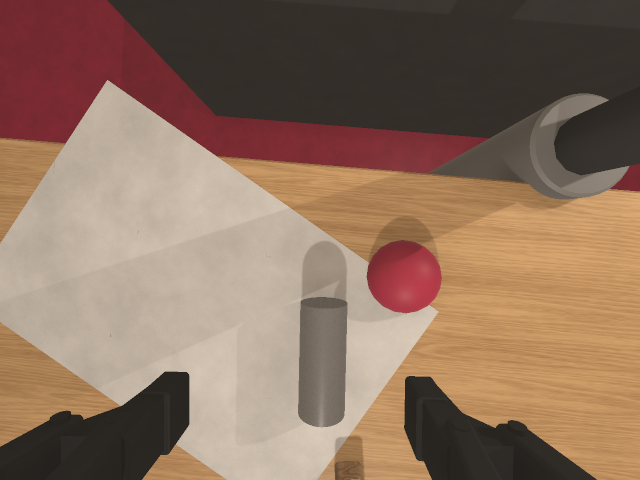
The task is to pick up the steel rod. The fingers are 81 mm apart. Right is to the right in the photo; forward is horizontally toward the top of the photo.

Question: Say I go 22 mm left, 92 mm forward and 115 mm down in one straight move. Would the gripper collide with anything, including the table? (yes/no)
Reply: no
